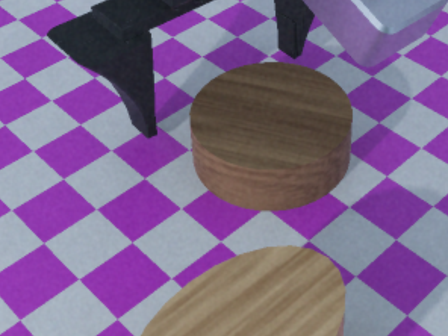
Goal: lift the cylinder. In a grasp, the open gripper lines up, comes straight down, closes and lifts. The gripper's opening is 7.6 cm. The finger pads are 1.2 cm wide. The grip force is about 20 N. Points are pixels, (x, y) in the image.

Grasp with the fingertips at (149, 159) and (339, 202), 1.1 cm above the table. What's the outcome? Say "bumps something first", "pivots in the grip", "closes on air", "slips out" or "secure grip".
slips out
